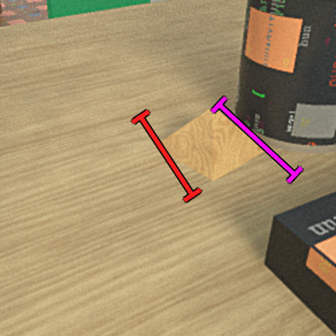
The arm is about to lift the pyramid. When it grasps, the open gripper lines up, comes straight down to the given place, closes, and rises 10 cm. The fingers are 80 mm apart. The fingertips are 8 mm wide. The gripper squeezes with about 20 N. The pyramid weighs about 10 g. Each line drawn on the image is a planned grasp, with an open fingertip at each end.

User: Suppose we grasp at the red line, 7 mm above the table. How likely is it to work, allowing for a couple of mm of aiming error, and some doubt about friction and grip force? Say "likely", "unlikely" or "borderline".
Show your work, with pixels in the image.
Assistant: Open fingertips: (140, 116) and (192, 195)
Way in: clear.
Between the pads: nothing. They close 5 mm short of it.
Answer: unlikely
